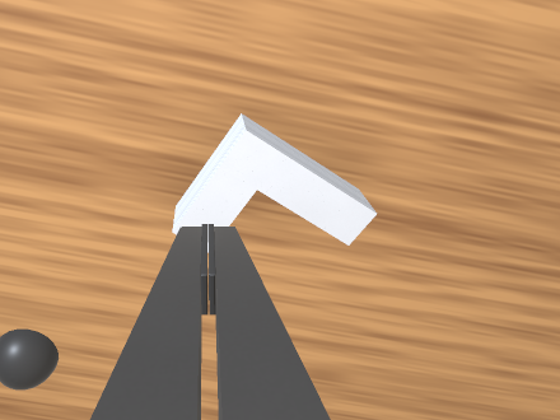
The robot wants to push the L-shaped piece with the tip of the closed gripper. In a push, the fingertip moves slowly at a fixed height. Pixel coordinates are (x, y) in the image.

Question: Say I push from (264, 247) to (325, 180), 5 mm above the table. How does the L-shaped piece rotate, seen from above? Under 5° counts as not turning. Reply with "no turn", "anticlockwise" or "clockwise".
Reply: anticlockwise
